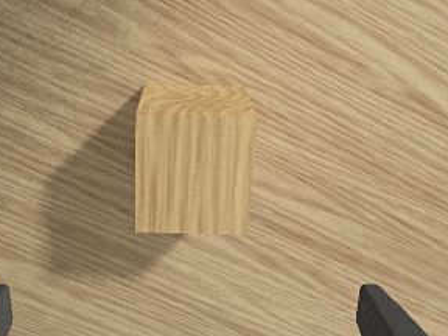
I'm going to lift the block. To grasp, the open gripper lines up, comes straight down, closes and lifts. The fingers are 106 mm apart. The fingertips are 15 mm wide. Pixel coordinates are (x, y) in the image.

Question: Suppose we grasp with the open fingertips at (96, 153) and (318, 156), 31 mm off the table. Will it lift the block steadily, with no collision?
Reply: Yes.
